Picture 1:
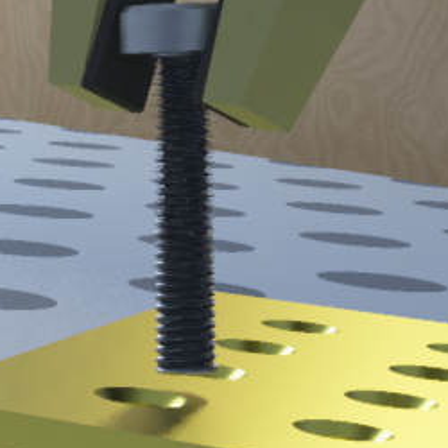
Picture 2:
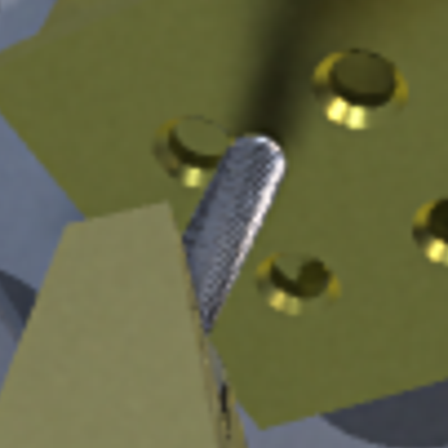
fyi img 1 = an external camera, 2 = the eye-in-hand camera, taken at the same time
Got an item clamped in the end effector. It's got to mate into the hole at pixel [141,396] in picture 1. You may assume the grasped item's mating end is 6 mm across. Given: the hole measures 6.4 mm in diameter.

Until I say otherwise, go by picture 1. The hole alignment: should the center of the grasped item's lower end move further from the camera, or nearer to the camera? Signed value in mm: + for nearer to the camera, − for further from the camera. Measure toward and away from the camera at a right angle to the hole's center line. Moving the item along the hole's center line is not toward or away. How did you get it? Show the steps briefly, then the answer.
Picture 1: leading end at (186, 371), hole at (141, 396)
Picture 2: leading end at (257, 160), hole at (196, 152)
Let g be the gap along the axis, d the offset away from picture 1's camera, and s the offset to the right in picture 1
s ≈ 3.9 mm
In picture 1 it looks 2.8 mm out along the axis: 0.98 g + 0.19 d = 2.8
In picture 2 it looks -1.3 mm out along the axis: 0.67 g - 0.69 d + 0.28 s = -1.3
Solving: g = 1.8 mm, d = 5.3 mm
Answer: 5.3
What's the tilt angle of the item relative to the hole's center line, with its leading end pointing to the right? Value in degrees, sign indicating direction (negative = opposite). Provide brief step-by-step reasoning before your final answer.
Leading end at (186, 371)
30 mm back along its center line: (182, 52)
If it were straight, that would be at (218, 53)
The difference has a component of 35.7 px to the left
At about 11.04 px/mm, that's 35.7 / 11.04 = 3.2 mm
Its rear end leans asin(3.2 / 30) = 6° that way, so its leading end points to the right
Answer: 6
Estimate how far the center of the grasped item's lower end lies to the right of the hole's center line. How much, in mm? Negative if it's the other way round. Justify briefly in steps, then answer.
Leading end at (186, 371), hole at (141, 396)
Gap along the axis ≈ 1.8 mm
Pushed straight in, it lands at (184, 390)
Its miss has a component of 42.4 px to the right
Scale that way ≈ 10.95 px/mm
Offset = 42.4 / 10.95 = 3.9 mm
Answer: 3.9
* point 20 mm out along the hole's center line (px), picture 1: (162, 181)
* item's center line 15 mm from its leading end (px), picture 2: (210, 253)
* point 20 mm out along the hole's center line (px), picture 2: (140, 295)
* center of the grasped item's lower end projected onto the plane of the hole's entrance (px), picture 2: (261, 148)
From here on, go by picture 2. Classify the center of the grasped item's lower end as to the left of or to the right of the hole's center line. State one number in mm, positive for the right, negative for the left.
5.7
